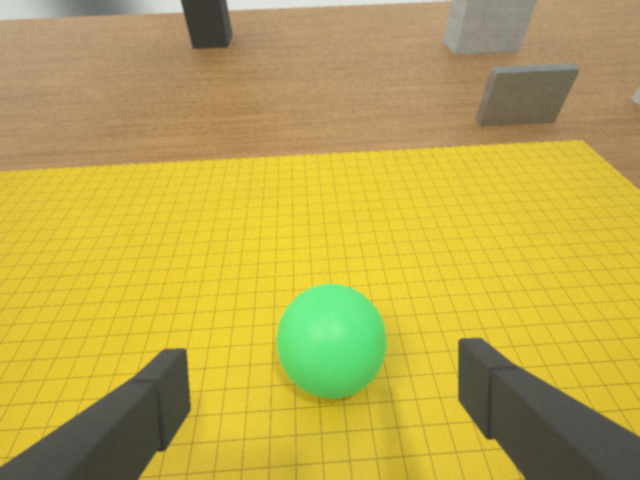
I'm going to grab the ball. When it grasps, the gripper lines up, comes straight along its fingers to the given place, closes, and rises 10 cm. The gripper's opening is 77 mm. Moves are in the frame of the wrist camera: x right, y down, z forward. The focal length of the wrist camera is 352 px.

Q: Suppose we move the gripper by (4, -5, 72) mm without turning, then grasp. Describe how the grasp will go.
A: It's held firmly, and lifts cleanly.

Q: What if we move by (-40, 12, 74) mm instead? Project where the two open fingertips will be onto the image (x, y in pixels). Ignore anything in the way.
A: (164, 344) and (318, 339)

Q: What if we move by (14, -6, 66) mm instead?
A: (270, 312) and (432, 306)

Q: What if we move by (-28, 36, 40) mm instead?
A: (156, 428) and (348, 421)
